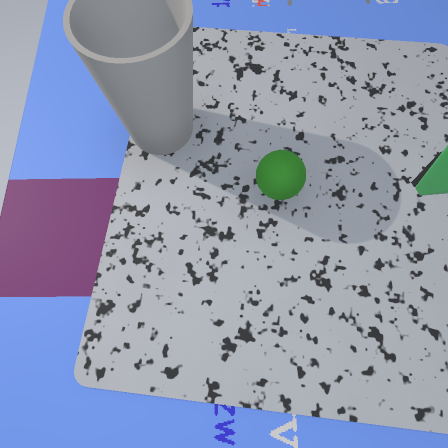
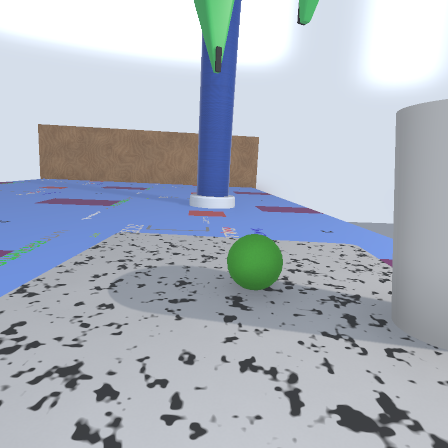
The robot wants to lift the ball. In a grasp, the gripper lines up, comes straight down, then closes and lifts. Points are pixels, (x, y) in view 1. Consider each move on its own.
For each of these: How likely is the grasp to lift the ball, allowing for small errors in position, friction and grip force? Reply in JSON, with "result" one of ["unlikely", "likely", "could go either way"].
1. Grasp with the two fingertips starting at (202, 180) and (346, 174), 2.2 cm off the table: {"result": "could go either way"}
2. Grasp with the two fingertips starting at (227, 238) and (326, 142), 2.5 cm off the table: {"result": "unlikely"}
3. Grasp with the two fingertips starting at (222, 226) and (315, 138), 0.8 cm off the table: {"result": "likely"}
